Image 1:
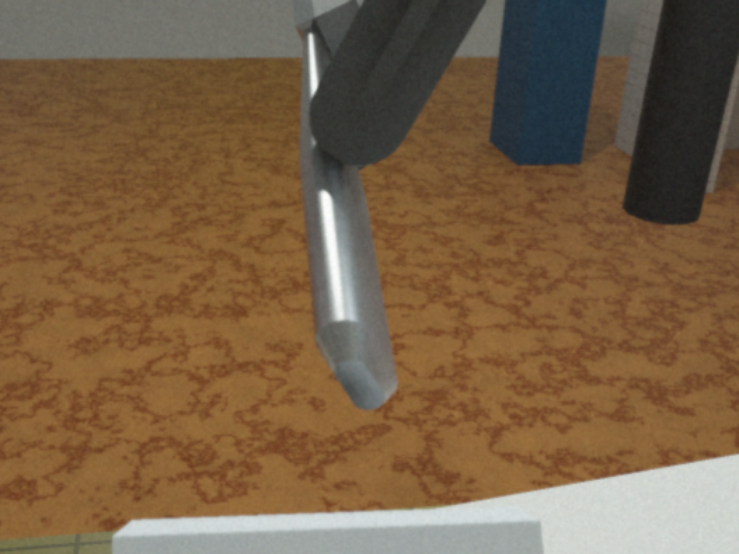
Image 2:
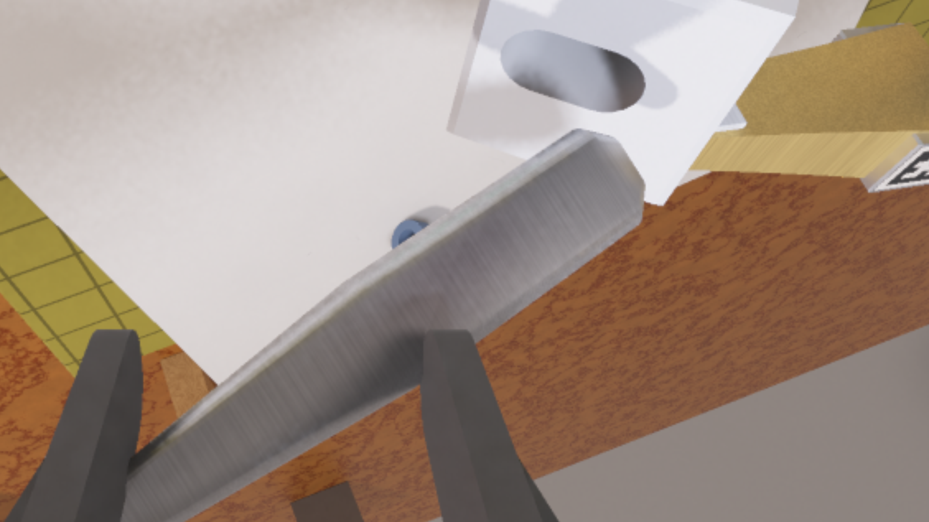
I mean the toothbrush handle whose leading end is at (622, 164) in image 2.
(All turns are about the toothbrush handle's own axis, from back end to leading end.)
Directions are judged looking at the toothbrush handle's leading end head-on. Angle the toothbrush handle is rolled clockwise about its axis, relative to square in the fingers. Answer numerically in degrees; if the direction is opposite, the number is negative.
-23.6
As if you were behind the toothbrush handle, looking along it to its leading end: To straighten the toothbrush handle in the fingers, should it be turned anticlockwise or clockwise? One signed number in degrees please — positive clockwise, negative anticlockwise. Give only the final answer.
-23.6
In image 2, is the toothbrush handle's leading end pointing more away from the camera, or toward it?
Away
